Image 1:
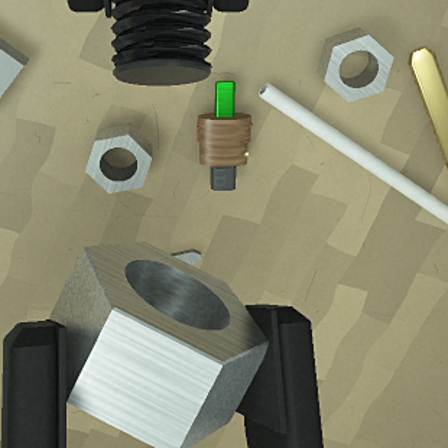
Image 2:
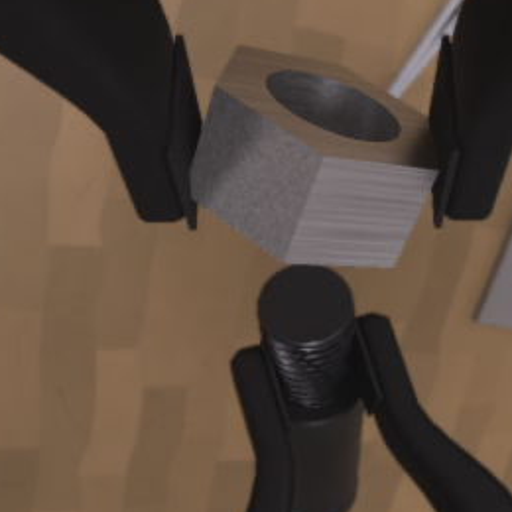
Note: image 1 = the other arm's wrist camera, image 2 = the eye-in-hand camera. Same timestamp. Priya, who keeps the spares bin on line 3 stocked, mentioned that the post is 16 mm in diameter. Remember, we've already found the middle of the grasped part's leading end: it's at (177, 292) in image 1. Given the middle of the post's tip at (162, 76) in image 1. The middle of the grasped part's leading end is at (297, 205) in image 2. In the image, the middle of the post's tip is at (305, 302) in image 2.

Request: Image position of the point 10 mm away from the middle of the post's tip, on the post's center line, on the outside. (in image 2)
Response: (304, 268)
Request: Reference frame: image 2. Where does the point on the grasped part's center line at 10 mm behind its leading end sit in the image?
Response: (324, 132)
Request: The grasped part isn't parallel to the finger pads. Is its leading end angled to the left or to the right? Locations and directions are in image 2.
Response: left
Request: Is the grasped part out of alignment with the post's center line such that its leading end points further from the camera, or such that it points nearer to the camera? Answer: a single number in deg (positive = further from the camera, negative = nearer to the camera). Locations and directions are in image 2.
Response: -24.6
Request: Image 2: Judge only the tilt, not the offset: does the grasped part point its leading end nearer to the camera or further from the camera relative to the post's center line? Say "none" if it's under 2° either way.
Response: nearer
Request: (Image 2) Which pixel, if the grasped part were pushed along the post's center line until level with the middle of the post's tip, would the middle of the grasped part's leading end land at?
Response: (304, 328)
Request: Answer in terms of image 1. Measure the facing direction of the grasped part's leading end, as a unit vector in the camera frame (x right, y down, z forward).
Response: [0.43, -0.89, -0.12]
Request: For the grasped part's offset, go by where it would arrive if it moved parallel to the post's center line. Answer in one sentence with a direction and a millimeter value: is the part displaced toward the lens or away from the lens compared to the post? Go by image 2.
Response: It is displaced 4.7 mm toward the lens.
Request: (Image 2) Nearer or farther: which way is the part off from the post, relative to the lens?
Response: Nearer
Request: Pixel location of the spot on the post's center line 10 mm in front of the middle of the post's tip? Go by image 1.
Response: (163, 140)
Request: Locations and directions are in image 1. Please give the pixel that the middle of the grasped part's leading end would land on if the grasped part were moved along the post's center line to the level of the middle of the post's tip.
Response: (173, 70)
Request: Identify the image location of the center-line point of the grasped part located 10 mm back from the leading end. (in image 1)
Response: (147, 353)
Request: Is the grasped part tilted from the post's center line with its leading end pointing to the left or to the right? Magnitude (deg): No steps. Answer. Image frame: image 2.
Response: 21.2° left
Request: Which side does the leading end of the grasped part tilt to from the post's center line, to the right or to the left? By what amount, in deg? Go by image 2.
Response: 21.2° left
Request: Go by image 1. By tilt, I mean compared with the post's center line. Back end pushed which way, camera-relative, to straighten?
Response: Toward the camera.
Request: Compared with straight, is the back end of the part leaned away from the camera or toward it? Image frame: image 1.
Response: Away from the camera
